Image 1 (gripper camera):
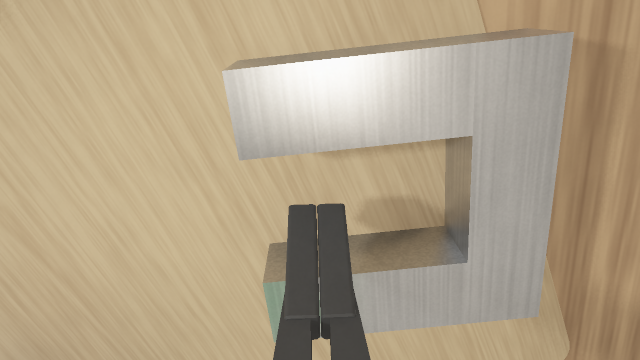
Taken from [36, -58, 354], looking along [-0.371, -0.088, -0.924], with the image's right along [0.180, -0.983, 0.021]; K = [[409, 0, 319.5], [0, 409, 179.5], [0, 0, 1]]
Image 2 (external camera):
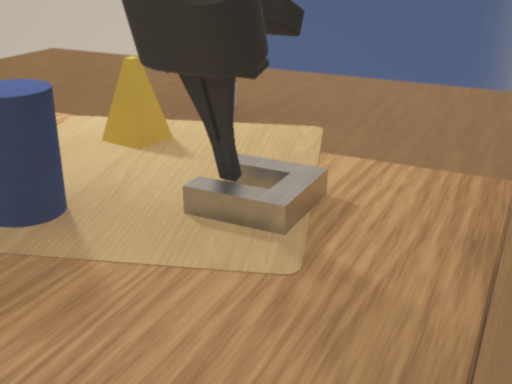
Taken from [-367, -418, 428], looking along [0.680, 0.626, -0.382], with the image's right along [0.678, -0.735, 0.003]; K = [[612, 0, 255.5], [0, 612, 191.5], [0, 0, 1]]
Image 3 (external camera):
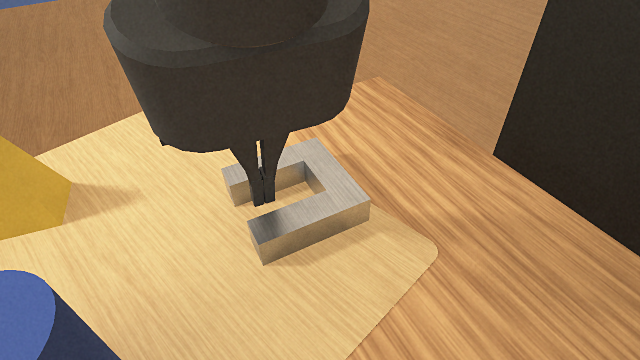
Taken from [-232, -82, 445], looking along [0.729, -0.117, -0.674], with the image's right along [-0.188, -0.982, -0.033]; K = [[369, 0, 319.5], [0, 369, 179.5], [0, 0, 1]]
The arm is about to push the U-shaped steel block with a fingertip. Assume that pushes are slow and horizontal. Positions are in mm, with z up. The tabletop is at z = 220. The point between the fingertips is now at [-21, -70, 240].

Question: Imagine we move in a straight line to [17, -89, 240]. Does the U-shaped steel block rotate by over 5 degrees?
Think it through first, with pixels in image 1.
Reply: The push goes from [316, 215] to [408, 104].
In image 1, it goes mostly up.
The center of mass is at [412, 191]. Projected to the push's height, it's at [418, 202].
The push's line passes left of the center of mass.
Pushing up, left of the center of mass, turns it clockwise.
Answer: Yes

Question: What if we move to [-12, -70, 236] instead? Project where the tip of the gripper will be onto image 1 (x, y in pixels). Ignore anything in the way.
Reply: [322, 183]
